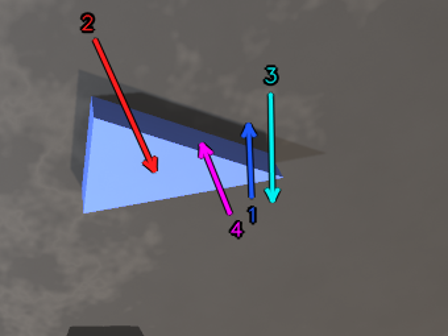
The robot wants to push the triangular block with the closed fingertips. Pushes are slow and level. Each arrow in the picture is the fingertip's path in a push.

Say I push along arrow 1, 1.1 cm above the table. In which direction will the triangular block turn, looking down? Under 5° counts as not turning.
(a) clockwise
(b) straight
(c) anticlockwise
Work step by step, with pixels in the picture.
The push goes from (251, 196) to (248, 125).
In the picture, it goes mostly up.
The center of mass is at (150, 159).
The push's line passes right of the center of mass.
Pushing up, right of the center of mass, turns it counterclockwise.
Answer: c
